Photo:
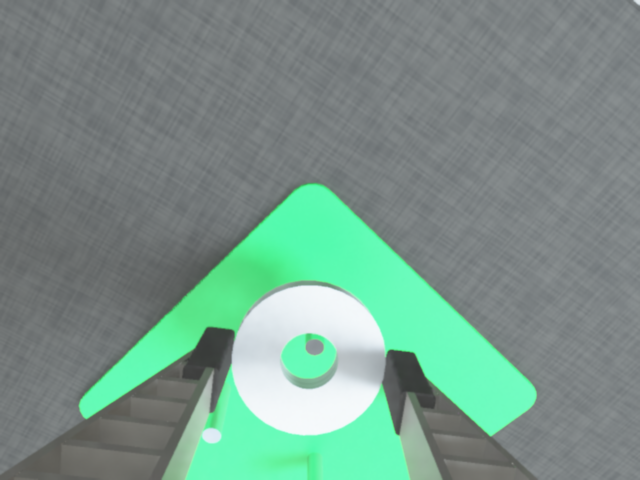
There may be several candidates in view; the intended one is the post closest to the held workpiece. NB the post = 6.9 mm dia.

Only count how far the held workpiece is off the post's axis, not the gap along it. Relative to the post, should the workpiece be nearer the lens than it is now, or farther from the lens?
Farther

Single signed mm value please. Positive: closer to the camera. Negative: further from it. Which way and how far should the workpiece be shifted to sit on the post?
-2.9

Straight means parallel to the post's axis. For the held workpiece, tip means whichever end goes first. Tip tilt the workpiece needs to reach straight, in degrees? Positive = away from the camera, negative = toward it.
-16°

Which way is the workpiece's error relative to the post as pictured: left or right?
Left

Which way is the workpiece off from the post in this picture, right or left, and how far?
Left, 2.2 mm

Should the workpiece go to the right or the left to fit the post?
It should go to the right.

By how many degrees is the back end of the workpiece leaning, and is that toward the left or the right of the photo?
2°, toward the right.

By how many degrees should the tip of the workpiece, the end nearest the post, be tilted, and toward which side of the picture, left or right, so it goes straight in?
2° to the right

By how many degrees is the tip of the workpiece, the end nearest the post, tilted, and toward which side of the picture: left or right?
2° to the left
